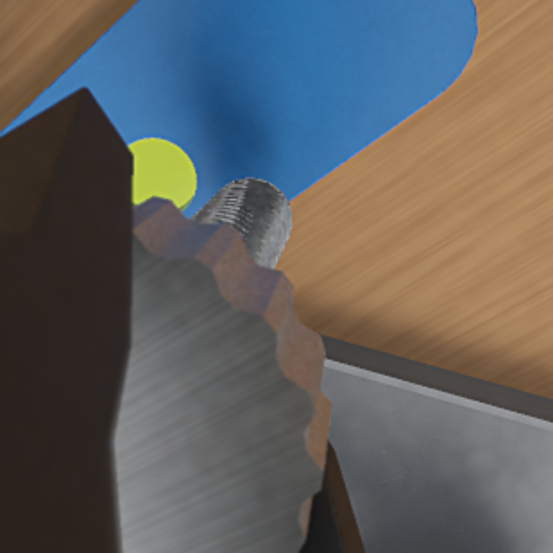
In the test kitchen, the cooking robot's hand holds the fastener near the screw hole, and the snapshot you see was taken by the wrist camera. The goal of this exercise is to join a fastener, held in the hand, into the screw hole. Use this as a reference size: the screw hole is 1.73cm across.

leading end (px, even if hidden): (251, 217)
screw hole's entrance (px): (153, 180)
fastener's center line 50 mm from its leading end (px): (183, 310)
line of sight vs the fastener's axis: 16°
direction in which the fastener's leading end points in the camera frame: [0.31, -0.32, 0.90]
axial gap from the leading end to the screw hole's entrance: 7 mm
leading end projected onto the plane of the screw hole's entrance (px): (252, 205)
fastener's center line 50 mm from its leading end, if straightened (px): (231, 352)

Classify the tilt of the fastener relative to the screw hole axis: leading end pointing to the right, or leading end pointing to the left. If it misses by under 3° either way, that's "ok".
right

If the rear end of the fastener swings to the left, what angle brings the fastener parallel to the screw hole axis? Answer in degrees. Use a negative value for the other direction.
-9

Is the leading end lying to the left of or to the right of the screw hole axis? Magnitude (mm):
right, 20 mm

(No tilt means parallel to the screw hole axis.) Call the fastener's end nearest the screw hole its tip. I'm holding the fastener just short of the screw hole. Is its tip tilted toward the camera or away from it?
Away from the camera.
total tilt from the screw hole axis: 9°
